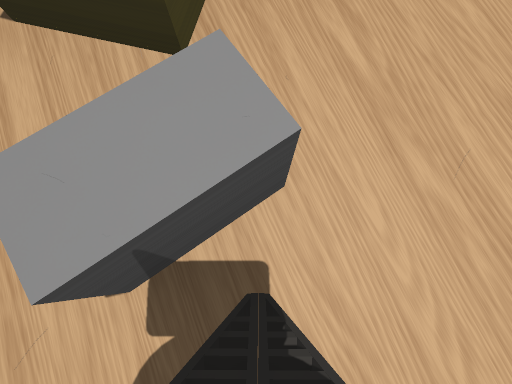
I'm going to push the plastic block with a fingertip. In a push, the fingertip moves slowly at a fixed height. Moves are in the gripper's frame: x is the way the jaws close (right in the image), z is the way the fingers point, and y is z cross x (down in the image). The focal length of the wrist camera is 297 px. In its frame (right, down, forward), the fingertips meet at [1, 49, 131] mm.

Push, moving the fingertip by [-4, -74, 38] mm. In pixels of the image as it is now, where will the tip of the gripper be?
[250, 130]

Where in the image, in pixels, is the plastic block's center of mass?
[167, 180]

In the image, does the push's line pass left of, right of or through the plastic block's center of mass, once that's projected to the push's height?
Right of it

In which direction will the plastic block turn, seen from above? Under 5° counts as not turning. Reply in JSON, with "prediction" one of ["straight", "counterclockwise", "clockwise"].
{"prediction": "counterclockwise"}

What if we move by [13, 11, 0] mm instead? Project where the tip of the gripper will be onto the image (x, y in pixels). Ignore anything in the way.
[286, 324]

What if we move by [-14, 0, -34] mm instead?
[214, 359]

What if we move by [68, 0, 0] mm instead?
[413, 303]
